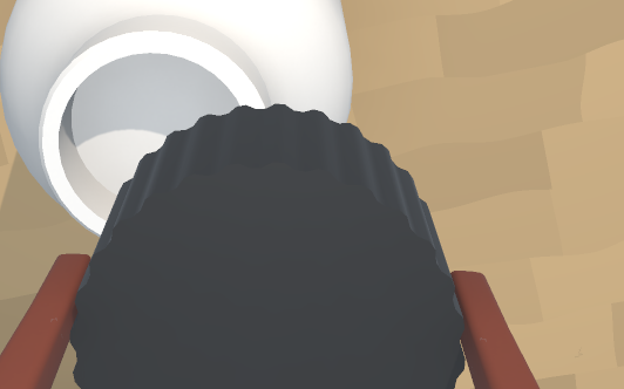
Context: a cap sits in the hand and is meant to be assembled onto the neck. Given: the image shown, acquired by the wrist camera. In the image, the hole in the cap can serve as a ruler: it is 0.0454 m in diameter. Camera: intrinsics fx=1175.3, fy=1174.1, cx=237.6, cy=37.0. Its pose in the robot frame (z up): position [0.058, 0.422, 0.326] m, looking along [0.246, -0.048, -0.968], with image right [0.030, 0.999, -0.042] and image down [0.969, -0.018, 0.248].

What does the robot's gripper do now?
Tilt the cap's rear end 2° further from the camera, pivoting on its leading end. Shift the cap 22 mm to the left and 1 mm nearer to the camera. Then push it straight on.
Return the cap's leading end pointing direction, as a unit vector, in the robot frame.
[0.04, 0.00, -1.00]
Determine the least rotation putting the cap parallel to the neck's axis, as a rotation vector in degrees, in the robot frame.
[0, 2, 0]
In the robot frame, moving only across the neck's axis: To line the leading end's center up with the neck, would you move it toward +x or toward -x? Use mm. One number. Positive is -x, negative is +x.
5
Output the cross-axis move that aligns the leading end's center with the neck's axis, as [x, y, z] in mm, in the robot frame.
[-5.3, -21.8, 0.0]
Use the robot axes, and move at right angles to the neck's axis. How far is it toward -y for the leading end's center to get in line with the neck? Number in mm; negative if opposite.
22
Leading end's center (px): (269, 265)
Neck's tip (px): (154, 146)
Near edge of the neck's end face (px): (172, 38)
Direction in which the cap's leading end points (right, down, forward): [0.04, -0.21, 0.98]
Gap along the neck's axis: 40 mm
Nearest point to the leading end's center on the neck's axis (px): (124, 234)
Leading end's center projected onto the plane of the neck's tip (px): (273, 171)
